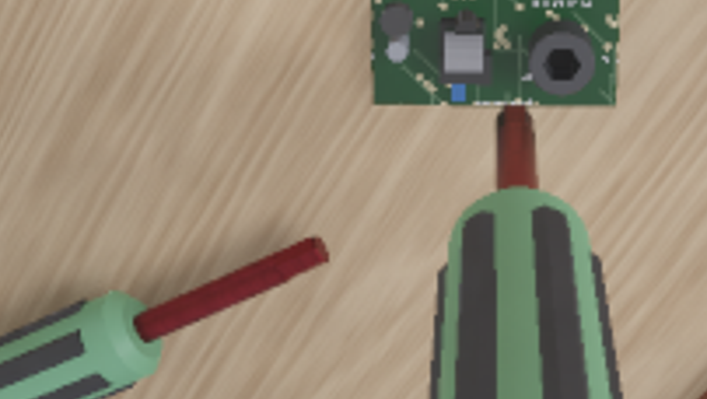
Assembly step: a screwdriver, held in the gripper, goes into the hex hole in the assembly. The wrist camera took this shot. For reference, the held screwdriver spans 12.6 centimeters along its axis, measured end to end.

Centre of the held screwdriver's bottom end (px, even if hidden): (514, 119)
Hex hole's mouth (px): (561, 65)
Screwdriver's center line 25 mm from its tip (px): (516, 176)
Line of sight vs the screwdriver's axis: 22°
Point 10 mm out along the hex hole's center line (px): (563, 83)
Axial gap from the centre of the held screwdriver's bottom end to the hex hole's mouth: 23.1 mm
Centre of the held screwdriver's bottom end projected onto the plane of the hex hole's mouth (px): (514, 74)
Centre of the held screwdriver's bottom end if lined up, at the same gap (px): (566, 109)
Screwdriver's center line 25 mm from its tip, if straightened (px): (514, 177)
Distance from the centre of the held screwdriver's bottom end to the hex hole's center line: 9.7 mm
